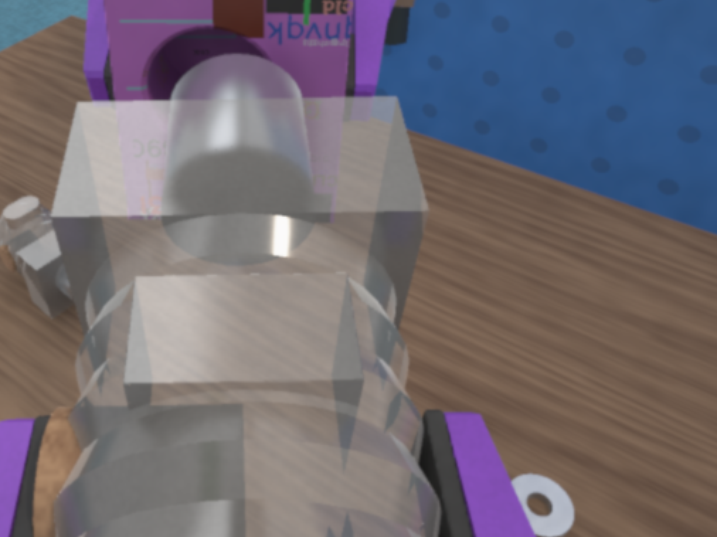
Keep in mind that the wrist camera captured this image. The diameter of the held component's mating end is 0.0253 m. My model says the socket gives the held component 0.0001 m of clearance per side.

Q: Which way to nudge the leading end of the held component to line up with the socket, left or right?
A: Left
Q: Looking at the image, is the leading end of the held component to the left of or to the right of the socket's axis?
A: Right
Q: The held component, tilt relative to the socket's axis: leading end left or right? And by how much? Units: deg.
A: 4° left
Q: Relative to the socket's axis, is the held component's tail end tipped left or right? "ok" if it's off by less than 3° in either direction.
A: Right
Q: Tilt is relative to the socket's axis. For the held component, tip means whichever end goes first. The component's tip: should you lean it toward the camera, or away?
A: away
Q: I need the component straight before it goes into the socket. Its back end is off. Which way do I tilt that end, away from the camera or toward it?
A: Toward the camera.
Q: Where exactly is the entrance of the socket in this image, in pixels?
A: (210, 91)
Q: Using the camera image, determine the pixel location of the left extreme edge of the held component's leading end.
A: (173, 101)
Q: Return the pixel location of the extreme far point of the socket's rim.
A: (204, 145)
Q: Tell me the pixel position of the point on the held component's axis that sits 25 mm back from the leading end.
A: (238, 201)
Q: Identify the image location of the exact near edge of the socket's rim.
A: (216, 31)
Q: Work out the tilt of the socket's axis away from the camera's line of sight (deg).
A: 28
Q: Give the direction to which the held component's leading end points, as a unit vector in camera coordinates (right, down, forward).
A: [-0.01, -0.69, 0.72]
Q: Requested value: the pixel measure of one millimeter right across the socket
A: 5.1
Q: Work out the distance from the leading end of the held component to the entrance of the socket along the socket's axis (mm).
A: 5.9
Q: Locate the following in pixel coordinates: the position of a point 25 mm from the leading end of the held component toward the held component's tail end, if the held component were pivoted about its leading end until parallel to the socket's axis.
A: (230, 181)
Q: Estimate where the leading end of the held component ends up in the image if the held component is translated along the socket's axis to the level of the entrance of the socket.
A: (237, 91)
